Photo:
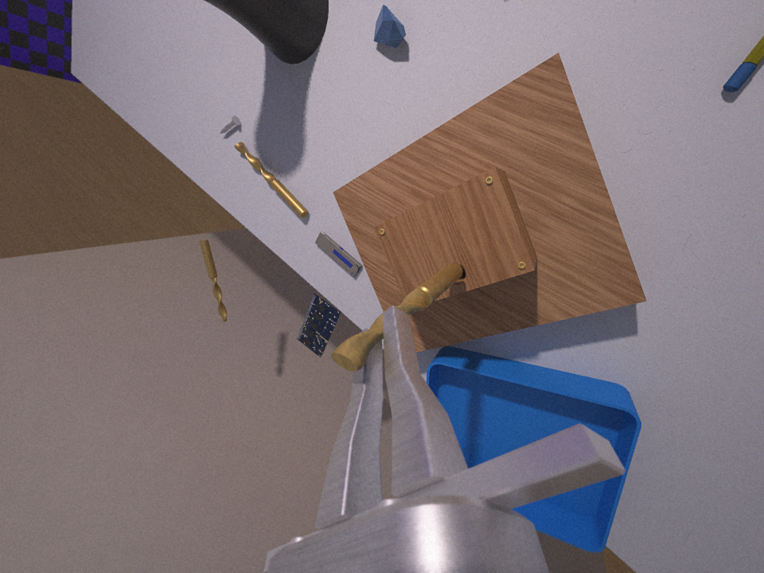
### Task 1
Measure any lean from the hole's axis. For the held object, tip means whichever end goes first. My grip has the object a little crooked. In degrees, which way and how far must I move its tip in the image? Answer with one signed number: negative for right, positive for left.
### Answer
3.2°

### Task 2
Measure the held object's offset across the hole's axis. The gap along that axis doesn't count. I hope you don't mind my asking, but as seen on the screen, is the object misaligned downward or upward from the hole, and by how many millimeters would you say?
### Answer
Upward, 4.8 mm

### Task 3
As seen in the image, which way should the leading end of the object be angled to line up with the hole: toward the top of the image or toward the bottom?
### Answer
bottom

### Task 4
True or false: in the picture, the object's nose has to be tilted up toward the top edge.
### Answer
False

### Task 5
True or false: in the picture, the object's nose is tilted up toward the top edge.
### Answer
True
